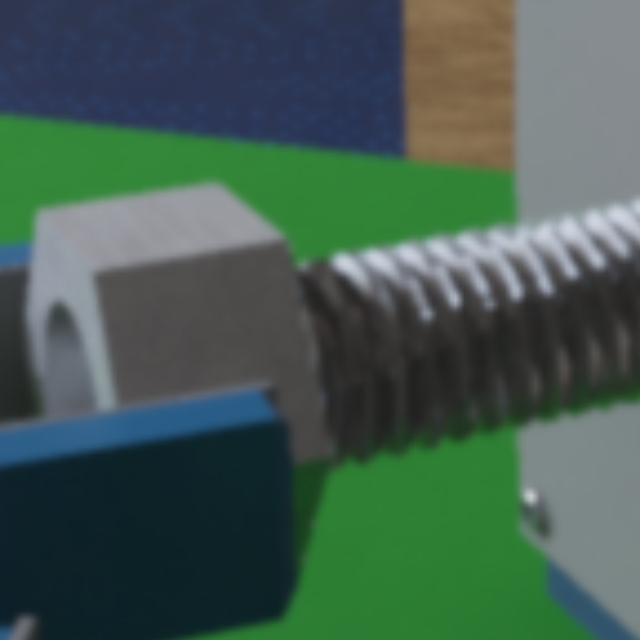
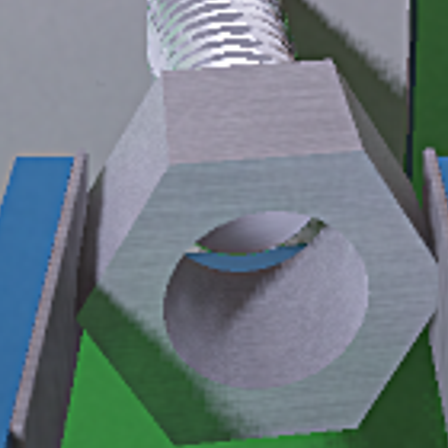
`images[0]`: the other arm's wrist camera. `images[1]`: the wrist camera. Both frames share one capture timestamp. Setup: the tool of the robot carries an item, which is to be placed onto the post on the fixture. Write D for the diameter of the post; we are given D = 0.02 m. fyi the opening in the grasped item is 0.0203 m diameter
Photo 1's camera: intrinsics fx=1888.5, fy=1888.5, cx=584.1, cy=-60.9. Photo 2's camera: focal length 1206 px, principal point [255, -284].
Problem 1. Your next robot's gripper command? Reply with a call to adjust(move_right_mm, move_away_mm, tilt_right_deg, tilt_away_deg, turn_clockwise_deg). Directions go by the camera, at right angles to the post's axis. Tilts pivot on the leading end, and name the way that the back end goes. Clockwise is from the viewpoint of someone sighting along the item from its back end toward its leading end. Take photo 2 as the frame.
adjust(0.0, 0.0, 0, 0, 0)
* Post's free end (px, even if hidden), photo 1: [274, 373]
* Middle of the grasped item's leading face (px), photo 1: [259, 377]
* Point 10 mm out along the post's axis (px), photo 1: [168, 395]
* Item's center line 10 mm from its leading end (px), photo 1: [151, 399]
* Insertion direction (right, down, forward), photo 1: [0.87, -0.08, 0.48]
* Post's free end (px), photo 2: [245, 184]
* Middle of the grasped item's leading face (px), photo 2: [247, 193]
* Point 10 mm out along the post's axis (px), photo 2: [255, 243]
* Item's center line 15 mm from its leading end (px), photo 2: [264, 287]
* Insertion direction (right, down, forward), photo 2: [-0.12, -0.24, 0.96]
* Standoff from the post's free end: 1 mm
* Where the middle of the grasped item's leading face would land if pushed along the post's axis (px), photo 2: [245, 185]
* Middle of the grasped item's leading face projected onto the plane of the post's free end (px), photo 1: [275, 374]
